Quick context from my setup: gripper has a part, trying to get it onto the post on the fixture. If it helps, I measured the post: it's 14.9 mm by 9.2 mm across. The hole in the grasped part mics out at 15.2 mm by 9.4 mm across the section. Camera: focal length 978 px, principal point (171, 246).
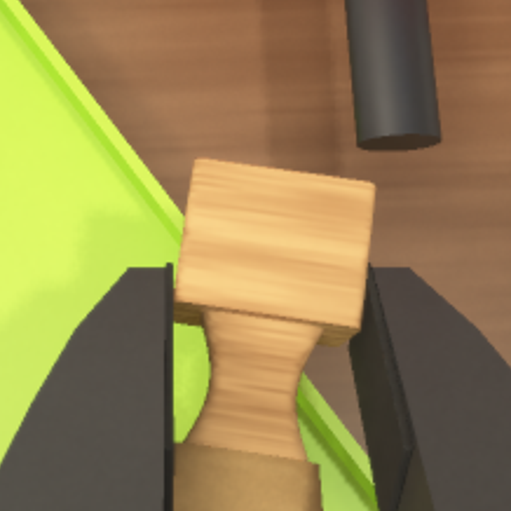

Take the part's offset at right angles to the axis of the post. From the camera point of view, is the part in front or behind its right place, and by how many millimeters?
In front, 25.8 mm
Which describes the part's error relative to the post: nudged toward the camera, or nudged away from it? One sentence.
It's nudged toward the camera.
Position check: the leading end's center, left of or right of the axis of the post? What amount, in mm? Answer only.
left, 19.9 mm
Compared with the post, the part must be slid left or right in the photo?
Right
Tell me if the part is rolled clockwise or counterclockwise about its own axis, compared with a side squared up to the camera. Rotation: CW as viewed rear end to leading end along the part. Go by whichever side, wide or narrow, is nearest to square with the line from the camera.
clockwise
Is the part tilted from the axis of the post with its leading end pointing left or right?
right
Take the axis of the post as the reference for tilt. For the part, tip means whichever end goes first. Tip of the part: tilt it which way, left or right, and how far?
11° to the left
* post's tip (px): (399, 143)
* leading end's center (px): (278, 189)
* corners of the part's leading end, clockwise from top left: (194, 155), (378, 182), (352, 219), (191, 196)
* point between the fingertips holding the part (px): (264, 306)
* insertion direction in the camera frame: [-0.04, -0.97, 0.23]
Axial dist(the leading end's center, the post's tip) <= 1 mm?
no
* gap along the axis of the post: 14.1 mm
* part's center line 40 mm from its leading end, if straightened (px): (296, 460)
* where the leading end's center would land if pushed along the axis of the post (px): (272, 102)
